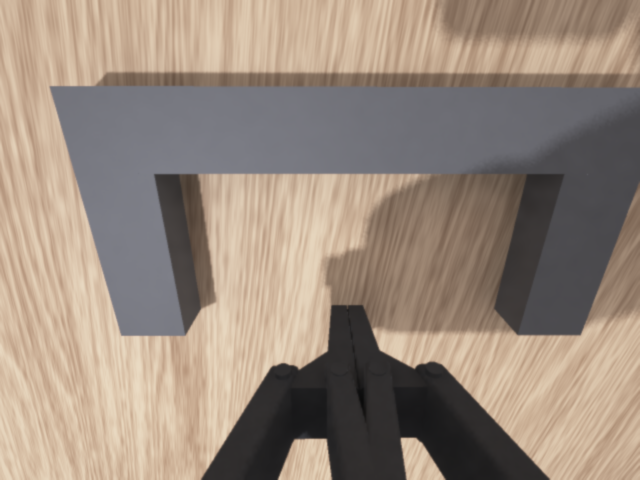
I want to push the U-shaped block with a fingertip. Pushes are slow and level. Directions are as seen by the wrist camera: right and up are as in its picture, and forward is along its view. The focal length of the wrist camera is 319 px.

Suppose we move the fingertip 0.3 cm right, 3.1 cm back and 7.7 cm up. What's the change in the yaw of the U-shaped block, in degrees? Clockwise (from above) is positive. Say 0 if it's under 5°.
0

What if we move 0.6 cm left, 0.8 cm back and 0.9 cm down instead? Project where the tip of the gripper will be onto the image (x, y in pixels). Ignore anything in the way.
(332, 357)
